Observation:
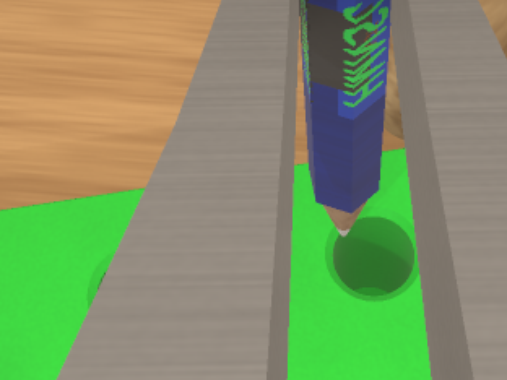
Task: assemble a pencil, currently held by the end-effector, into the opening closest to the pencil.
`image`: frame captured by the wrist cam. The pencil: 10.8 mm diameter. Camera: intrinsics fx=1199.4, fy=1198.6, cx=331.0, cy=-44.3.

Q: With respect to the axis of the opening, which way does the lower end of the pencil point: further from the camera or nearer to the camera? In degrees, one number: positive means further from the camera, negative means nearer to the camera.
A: 1

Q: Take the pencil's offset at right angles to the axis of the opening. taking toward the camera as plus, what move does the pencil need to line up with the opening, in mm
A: +1.8 mm

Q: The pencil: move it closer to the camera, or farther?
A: Closer
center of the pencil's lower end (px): (343, 233)
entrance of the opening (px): (373, 252)
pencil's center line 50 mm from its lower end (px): (343, 97)
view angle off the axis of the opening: 19 degrees
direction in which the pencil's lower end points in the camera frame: [0.01, 0.54, 0.84]
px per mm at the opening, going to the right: 6.1

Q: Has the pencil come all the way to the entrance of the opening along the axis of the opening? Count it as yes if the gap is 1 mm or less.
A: no
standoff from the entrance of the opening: 3.7 mm
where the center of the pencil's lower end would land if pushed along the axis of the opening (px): (343, 241)
